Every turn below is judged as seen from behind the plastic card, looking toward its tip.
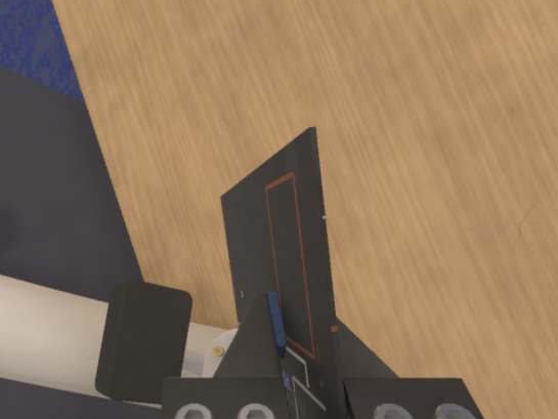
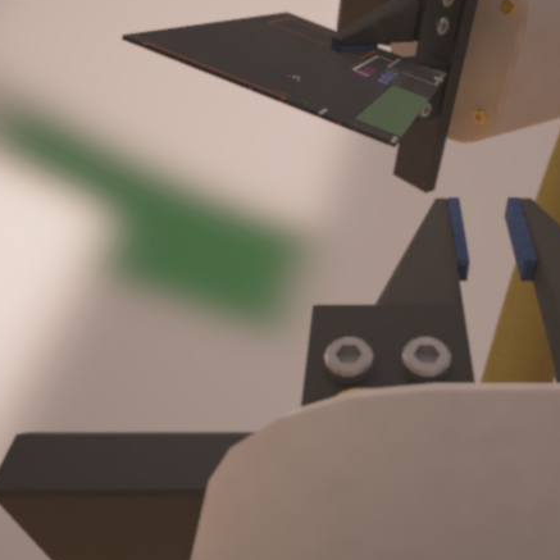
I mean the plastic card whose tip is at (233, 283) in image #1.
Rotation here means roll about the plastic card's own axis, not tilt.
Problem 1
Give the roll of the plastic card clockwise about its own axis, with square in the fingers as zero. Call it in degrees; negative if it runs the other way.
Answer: -8.5
